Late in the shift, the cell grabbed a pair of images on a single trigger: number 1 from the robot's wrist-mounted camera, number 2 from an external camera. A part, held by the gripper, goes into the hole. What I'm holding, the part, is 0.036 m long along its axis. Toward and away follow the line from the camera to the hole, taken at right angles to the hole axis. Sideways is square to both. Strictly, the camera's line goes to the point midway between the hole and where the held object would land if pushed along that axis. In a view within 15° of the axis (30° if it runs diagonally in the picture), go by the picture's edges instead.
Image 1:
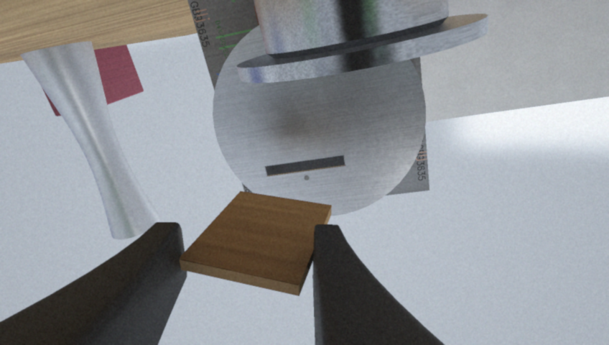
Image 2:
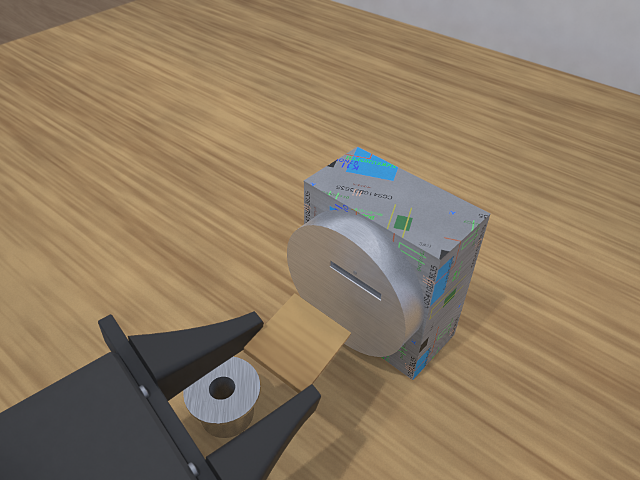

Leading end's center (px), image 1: [284, 202]
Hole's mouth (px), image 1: [304, 166]
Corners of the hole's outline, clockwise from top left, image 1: [264, 166], [343, 155], [345, 165], [267, 175]
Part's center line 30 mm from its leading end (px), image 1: [246, 261]
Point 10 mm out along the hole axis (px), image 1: [300, 176]
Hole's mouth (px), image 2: [354, 279]
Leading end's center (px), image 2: [321, 314]
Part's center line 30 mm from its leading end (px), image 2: [281, 361]
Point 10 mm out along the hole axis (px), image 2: [340, 291]
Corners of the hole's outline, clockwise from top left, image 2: [330, 260], [381, 294], [380, 299], [330, 266]
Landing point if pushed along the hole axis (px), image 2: [360, 282]
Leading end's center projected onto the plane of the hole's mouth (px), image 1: [296, 169]
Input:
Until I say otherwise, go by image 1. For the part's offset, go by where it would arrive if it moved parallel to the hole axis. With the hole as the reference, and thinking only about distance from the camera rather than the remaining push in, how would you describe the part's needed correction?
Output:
Closer to the camera
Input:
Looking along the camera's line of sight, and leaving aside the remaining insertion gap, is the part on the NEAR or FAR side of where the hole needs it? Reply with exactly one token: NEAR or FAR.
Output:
FAR
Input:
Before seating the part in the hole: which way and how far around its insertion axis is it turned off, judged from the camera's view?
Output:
clockwise 13°
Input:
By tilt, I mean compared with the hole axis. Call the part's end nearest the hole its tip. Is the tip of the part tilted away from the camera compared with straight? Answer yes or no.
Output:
no
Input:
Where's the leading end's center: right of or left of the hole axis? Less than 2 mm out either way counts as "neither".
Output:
Left
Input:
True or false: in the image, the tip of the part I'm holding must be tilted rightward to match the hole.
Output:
False
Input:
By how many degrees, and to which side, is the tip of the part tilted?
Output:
8° to the right
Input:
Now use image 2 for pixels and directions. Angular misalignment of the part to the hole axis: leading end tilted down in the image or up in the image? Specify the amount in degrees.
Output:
Up, 8 deg
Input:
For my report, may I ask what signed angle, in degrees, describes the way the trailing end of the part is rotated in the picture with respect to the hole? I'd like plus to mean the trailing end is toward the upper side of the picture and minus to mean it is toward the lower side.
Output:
-8°
